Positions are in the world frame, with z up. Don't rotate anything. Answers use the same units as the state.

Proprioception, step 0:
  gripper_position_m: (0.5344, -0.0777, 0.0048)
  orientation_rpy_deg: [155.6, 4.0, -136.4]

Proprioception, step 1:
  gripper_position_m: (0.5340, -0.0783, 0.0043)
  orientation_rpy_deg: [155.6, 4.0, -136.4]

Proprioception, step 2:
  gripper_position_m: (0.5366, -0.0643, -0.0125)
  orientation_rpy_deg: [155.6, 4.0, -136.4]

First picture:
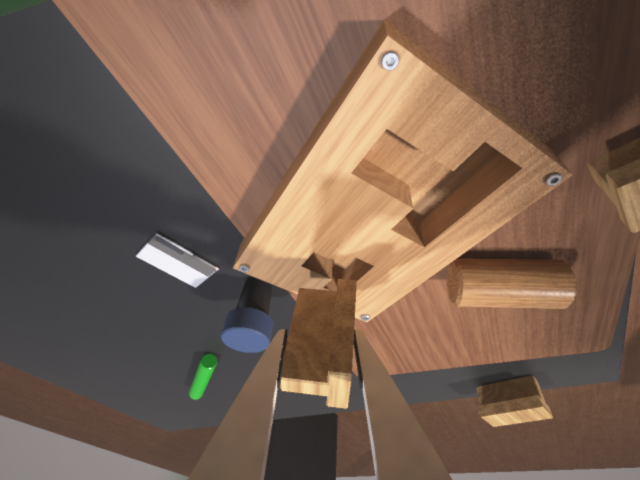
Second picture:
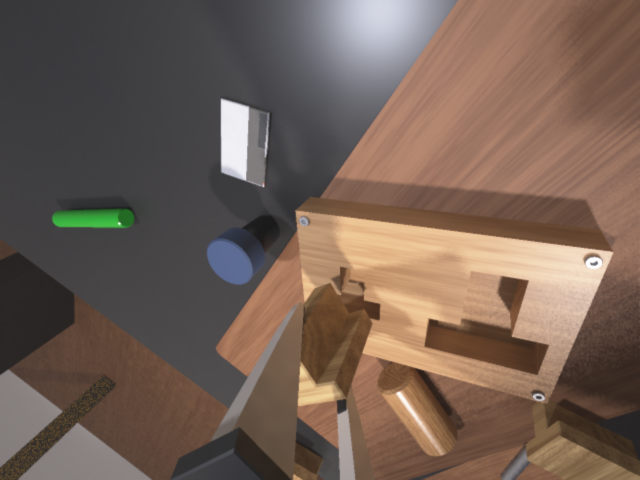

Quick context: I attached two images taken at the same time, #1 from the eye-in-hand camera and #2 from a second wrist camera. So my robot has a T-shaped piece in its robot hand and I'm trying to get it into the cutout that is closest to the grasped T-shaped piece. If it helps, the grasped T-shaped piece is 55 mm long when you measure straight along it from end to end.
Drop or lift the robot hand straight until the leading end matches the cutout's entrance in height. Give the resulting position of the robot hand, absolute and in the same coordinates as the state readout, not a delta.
(0.5366, -0.0643, -0.0283)

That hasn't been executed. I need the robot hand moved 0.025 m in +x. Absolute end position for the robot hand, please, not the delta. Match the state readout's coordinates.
(0.5616, -0.0643, -0.0125)

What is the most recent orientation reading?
[155.6, 4.0, -136.4]
